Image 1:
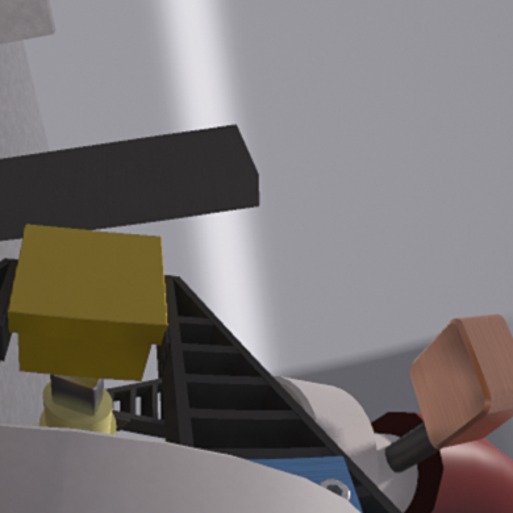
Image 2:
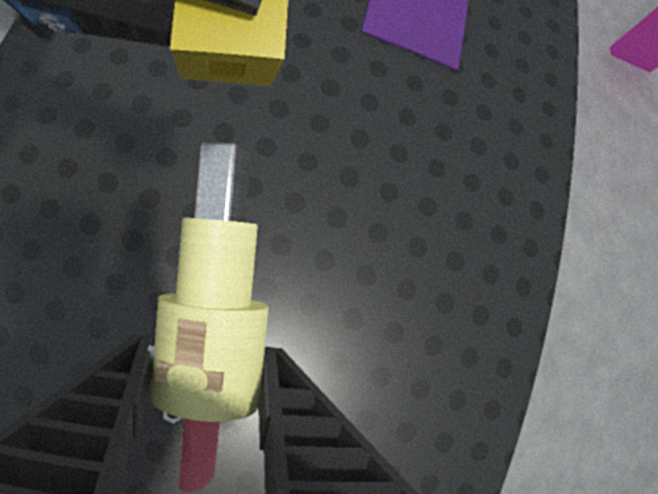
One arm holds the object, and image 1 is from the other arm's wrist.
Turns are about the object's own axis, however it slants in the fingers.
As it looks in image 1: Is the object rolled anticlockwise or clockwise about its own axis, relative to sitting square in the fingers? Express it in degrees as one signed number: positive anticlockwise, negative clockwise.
-18.4
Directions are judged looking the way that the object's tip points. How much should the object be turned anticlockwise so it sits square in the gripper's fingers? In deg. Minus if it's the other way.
-18.4
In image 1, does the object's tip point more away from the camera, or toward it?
toward
